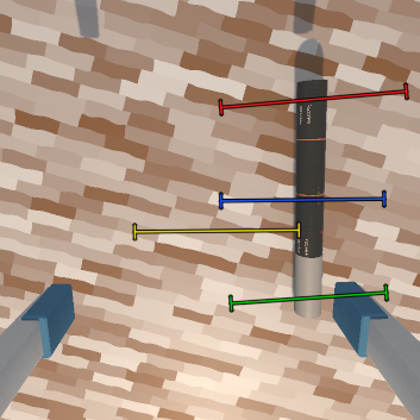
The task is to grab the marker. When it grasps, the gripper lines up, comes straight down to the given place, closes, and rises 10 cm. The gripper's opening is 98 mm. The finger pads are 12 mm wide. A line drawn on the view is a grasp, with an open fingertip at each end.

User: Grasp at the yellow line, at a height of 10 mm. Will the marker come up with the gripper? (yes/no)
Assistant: no
